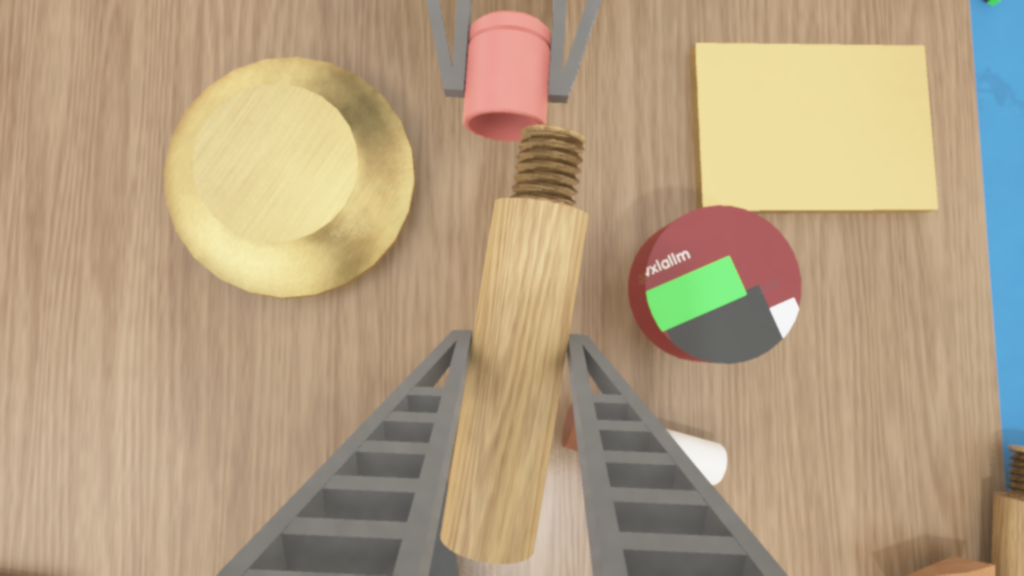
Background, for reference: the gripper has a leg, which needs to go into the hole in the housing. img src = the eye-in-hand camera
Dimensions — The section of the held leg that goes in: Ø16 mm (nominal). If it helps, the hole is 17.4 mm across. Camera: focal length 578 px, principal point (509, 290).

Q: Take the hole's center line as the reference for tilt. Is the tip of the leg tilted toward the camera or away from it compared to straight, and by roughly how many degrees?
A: Toward the camera, 5°
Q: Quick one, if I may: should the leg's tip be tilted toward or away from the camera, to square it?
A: Away
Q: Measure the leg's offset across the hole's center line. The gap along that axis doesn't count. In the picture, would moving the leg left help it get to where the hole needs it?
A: Yes
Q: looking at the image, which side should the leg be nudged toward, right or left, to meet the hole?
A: left
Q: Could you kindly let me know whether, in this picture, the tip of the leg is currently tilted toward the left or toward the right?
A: The tip is tilted toward the right.
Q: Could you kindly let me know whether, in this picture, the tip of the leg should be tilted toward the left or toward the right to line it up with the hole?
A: The tip should be tilted toward the left.
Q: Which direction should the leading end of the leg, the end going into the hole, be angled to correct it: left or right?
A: left
